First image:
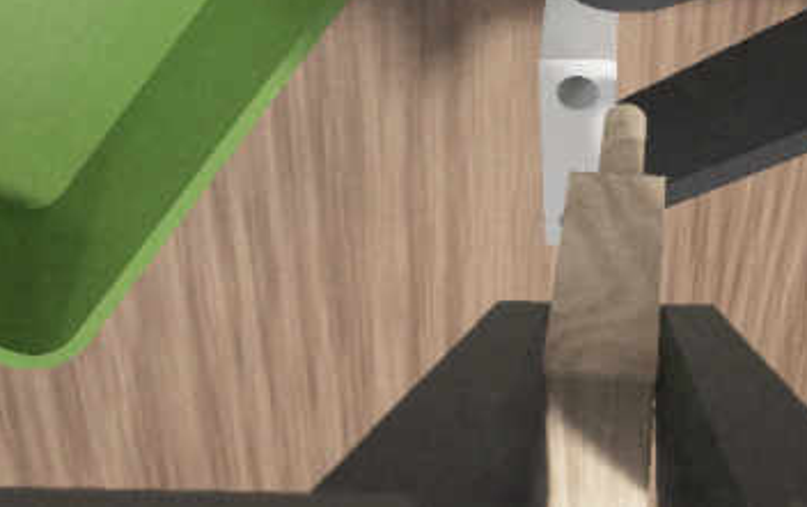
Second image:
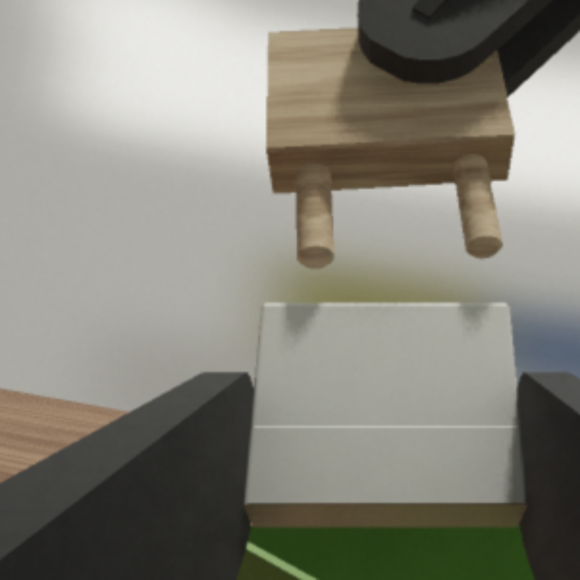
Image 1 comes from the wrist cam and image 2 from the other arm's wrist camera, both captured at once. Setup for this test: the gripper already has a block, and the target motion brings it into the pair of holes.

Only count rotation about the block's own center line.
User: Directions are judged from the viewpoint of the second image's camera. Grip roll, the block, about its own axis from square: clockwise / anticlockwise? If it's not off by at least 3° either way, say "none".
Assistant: none
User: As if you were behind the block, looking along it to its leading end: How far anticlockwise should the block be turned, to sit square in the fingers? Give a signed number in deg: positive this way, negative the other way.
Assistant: 0
